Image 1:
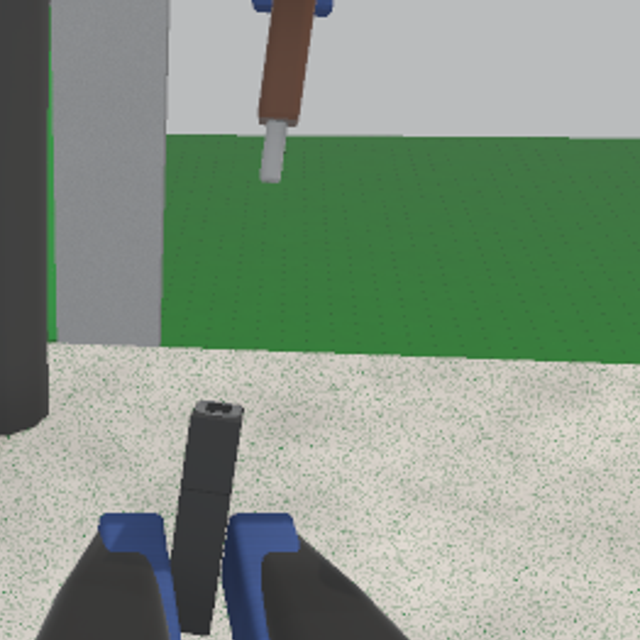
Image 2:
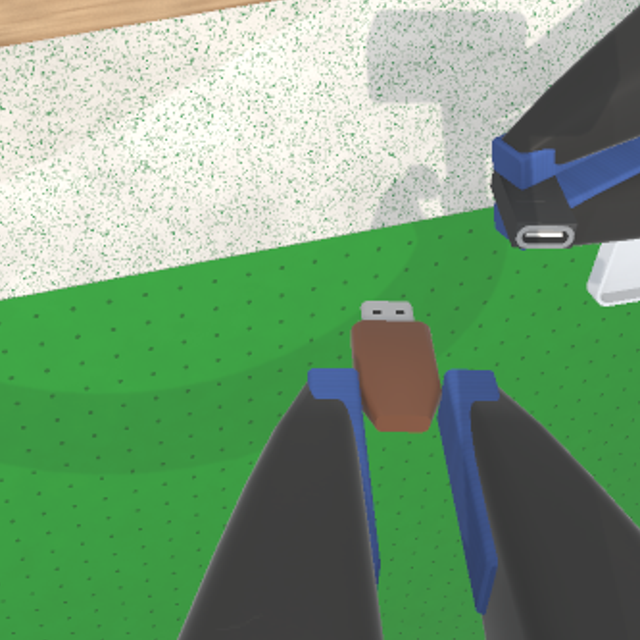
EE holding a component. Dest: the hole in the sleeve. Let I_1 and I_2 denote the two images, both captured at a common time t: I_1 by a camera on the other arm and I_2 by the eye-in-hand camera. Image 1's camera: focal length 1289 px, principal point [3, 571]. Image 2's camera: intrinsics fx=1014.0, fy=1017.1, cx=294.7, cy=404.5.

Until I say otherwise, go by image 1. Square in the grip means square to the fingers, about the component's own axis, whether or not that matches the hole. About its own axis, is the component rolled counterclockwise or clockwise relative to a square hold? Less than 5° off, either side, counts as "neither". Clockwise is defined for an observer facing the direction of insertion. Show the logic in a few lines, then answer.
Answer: Across its tip, its midline runs from [259, 180] to [279, 182]
Square in the fingers, that would run from [259, 180] to [279, 182]
So it's rolled about 0°
So: neither
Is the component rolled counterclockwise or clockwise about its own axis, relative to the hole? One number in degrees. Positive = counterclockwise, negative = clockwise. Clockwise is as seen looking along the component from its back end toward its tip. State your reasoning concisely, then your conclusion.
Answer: Across its tip, its midline runs from [259, 180] to [279, 182]
Matched to the hole, that would run from [259, 180] to [279, 182]
So it's rolled about 0°
So: 0
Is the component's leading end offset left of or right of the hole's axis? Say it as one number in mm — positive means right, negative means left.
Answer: 2.0
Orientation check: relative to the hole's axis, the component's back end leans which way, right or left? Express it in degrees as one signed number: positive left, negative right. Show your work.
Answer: Tip at [269, 181]
20 mm back along its center line: [293, 9]
If it were straight, that would be at [295, 9]
The difference has a component of 1.3 px left
At about 8.37 px/mm, that's 1.3 / 8.37 = 0.2 mm
Its back end leans asin(0.2 / 20) = 1° that way, so its tip points right
So: 1
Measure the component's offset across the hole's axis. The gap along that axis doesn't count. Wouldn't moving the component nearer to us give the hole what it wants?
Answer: Yes
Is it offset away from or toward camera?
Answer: Away
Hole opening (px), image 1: [218, 408]
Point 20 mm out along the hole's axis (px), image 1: [246, 216]
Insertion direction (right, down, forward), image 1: [-0.10, 0.96, 0.28]
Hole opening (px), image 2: [545, 237]
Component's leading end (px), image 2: [386, 306]
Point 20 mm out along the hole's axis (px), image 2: [570, 299]
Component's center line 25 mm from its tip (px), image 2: [400, 408]
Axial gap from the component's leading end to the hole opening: 24.8 mm
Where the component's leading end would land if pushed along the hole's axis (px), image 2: [373, 227]
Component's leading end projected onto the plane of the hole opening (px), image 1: [240, 378]
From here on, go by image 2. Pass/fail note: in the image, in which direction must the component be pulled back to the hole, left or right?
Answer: Right
